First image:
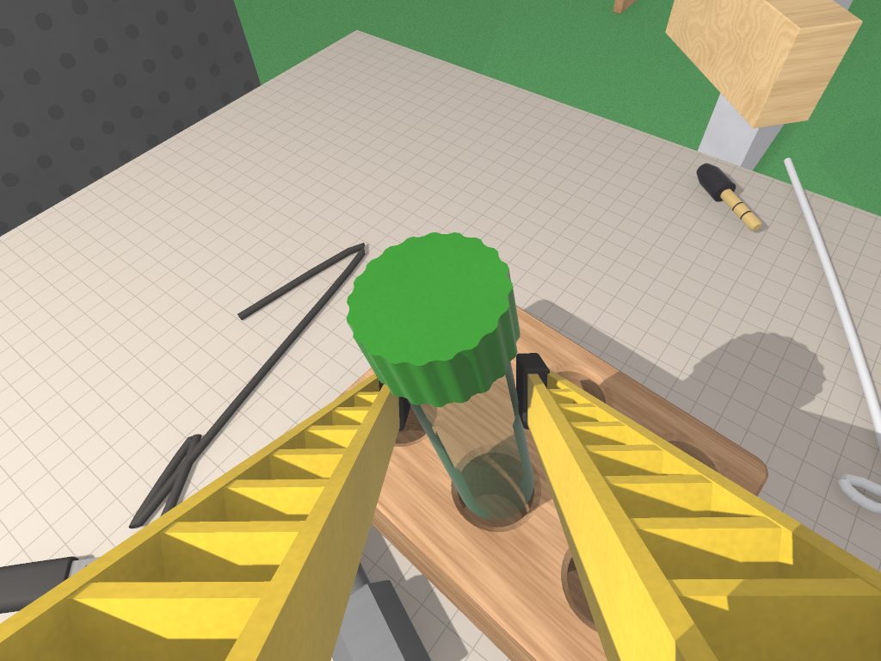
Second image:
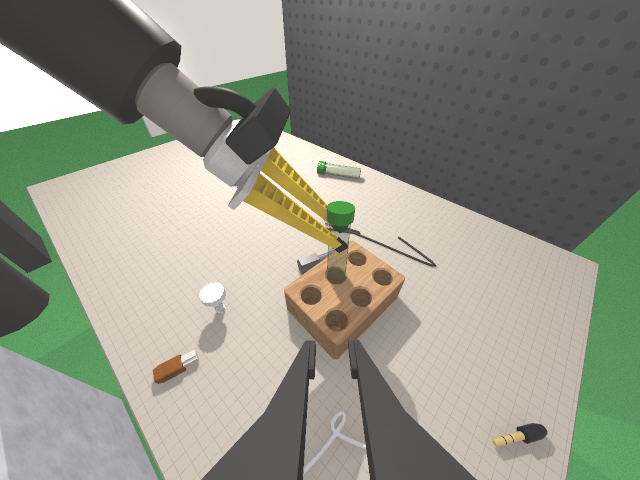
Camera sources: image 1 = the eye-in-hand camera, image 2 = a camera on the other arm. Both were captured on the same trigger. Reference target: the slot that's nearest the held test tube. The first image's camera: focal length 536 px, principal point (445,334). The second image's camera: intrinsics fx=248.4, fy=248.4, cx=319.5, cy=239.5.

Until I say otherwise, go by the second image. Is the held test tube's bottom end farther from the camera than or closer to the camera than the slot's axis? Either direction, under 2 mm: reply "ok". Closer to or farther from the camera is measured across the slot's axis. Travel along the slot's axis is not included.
ok

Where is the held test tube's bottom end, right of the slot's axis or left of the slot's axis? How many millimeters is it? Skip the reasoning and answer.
0 mm

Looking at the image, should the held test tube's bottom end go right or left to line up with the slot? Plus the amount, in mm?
0 mm

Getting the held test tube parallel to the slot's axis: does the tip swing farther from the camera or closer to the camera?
Farther

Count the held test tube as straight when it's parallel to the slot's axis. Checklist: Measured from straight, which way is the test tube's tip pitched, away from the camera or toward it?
The tip is pitched 10° toward the camera.

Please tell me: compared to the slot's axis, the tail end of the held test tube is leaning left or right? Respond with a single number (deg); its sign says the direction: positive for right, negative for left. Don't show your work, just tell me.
-1

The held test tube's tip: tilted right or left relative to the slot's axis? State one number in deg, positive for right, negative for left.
+1

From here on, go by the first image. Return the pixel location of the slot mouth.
(495,486)

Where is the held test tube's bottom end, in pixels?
(496,482)

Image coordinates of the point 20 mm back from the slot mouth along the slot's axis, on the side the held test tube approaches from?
(498,460)

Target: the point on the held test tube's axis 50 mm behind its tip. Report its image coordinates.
(469,409)

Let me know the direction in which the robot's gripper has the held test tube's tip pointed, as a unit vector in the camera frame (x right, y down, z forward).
[0.20, 0.57, 0.80]

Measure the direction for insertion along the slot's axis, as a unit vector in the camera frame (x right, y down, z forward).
[0.04, 0.59, 0.81]

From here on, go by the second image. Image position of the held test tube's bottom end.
(336,273)

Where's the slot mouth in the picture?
(336,275)

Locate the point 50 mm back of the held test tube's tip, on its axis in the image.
(338,241)

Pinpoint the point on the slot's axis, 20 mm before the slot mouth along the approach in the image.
(337,265)

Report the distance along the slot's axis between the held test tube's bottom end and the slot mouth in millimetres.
3 mm

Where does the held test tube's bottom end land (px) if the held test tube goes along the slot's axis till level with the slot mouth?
(336,275)

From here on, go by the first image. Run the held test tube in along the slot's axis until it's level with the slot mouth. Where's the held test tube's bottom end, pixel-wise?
(495,485)
